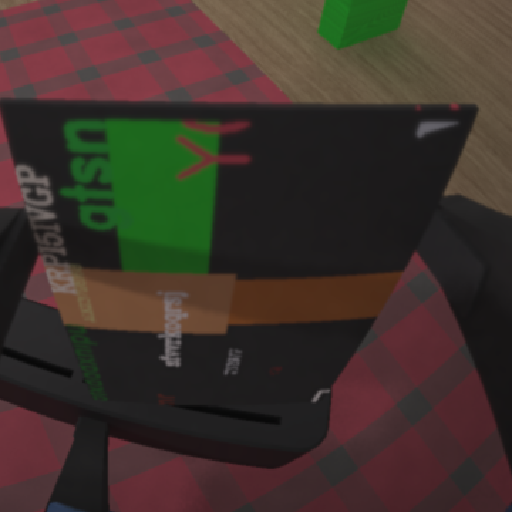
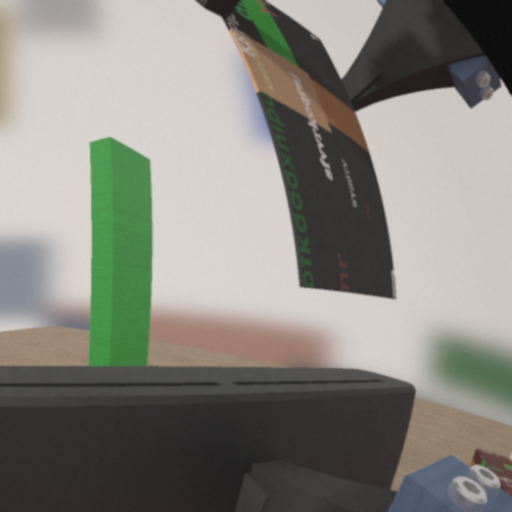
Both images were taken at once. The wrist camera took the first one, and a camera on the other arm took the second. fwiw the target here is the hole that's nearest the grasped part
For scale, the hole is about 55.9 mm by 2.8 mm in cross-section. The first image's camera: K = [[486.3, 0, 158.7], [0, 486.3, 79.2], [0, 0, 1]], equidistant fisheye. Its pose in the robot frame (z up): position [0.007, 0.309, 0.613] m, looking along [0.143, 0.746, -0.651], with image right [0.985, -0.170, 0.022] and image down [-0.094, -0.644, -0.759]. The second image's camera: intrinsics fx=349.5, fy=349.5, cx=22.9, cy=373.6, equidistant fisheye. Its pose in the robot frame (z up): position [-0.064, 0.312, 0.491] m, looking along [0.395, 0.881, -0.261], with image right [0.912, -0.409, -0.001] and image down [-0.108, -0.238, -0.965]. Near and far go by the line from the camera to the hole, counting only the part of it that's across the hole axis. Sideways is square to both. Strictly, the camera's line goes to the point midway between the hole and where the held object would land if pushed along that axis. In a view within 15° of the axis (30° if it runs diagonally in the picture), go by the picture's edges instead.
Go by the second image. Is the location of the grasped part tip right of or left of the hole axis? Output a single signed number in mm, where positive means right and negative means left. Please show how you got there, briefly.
Leading end at (360, 294), hole at (325, 382)
Gap along the axis ≈ 20.3 mm
Pushed straight in, it lands at (352, 386)
Its miss has a component of 27.4 px right
Scale that way ≈ 3.92 px/mm
Offset = 27.4 / 3.92 = 7.0 mm
Answer: 7.0

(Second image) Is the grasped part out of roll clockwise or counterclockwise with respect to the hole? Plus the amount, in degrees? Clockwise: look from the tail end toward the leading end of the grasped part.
counterclockwise, 11°

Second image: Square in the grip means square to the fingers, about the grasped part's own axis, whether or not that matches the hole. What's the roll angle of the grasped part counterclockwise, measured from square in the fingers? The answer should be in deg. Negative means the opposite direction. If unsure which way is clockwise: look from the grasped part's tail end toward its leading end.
-3

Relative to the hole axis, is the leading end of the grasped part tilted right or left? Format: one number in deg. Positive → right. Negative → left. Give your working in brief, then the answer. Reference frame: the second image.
Leading end at (360, 294)
50 mm back along its center line: (314, 94)
If it were straight, that would be at (332, 94)
The difference has a component of 17.5 px left
At about 3.58 px/mm, that's 17.5 / 3.58 = 4.9 mm
Its tail end leans asin(4.9 / 50) = 6° that way, so its leading end points right
Answer: 6
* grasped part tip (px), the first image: (208, 404)
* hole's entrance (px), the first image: (181, 403)
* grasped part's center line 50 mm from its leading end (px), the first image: (227, 296)
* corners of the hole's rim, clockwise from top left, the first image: (85, 373), (281, 416), (280, 425), (82, 382)
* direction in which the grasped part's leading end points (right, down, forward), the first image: [0.02, 0.85, 0.53]
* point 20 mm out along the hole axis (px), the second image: (333, 292)
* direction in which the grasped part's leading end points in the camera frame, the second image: [0.08, 0.99, 0.13]
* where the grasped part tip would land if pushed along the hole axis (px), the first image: (198, 422)
